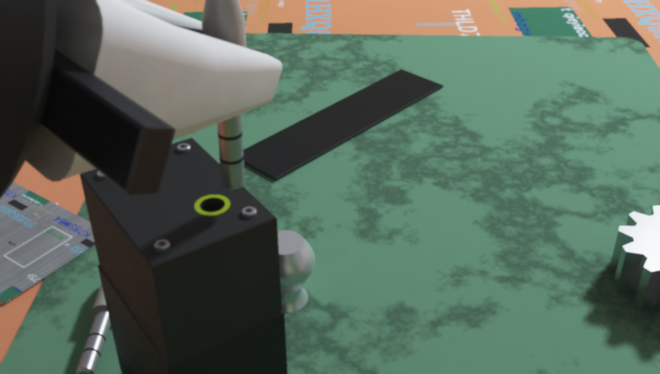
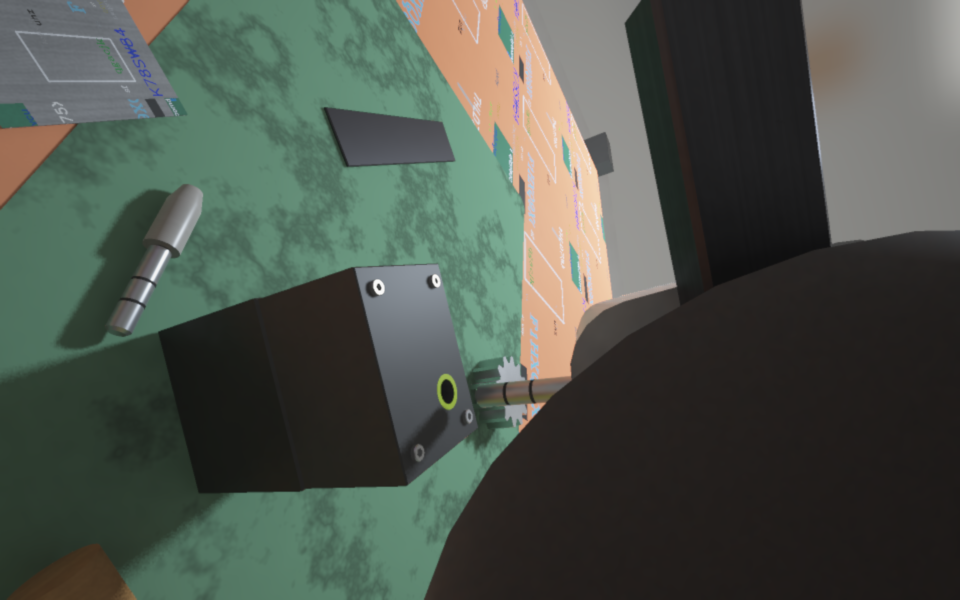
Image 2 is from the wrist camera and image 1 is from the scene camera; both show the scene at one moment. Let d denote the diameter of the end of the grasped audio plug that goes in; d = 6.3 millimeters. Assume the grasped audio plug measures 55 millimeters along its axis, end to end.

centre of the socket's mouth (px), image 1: [212, 204]
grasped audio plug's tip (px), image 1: [233, 185]
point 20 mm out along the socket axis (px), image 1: [205, 142]
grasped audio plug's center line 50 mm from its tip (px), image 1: [222, 12]
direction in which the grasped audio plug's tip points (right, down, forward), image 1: [-0.02, 0.81, 0.59]
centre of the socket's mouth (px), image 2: [447, 391]
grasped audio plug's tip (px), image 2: [478, 396]
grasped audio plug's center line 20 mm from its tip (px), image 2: [545, 390]
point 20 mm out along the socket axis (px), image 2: [511, 382]
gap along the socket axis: 7 mm
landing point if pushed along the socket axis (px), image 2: [459, 398]
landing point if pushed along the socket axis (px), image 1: [235, 205]
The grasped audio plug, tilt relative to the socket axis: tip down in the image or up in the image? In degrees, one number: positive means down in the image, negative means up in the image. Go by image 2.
-2
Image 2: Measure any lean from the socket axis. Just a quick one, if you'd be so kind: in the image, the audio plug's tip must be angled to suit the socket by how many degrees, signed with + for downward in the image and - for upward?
+2°
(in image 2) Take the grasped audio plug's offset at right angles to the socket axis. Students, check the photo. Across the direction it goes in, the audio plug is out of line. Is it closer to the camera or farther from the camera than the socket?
Farther
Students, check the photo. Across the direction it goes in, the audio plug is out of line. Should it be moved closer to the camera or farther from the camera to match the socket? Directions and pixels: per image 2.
Closer
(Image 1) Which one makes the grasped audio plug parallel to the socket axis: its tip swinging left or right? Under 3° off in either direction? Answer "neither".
neither
